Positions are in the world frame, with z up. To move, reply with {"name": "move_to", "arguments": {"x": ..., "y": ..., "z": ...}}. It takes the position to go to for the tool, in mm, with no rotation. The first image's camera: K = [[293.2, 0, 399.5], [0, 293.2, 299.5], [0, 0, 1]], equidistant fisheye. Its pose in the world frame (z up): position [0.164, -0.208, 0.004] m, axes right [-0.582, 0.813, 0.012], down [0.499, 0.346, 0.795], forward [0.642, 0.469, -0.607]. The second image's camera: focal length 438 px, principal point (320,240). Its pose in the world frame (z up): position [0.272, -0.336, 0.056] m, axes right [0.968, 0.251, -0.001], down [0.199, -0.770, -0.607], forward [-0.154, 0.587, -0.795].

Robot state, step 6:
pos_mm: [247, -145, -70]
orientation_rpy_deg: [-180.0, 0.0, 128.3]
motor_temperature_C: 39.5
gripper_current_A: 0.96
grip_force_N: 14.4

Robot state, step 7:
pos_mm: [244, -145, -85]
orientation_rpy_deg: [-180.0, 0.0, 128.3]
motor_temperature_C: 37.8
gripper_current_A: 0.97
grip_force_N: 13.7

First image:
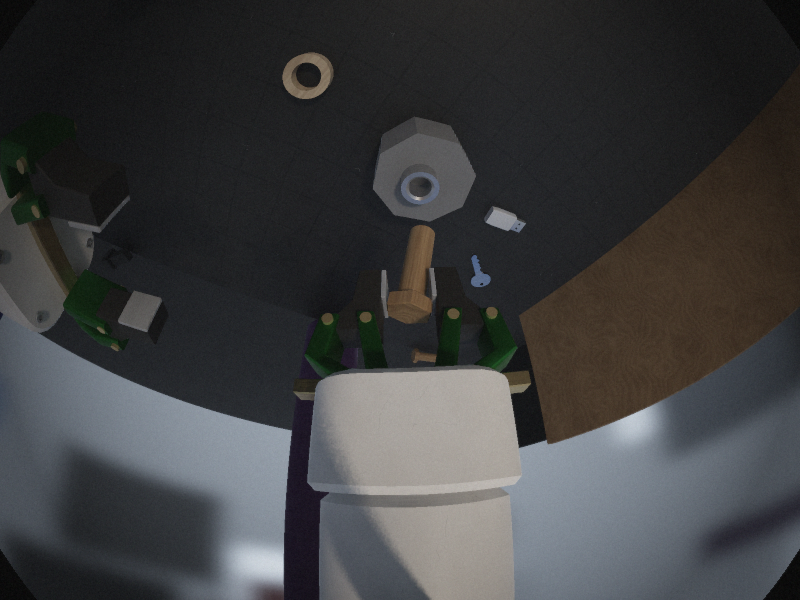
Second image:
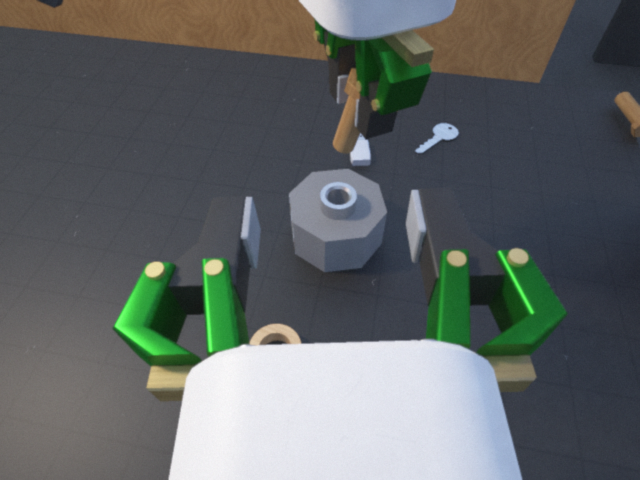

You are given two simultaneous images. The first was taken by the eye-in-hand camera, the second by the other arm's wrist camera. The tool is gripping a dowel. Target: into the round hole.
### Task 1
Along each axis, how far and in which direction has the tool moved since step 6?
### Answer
[-3, 0, -15]
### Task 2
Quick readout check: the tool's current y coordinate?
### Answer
-145 mm
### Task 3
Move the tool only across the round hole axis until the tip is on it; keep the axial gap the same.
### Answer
{"name": "move_to", "arguments": {"x": 243, "y": -145, "z": -85}}
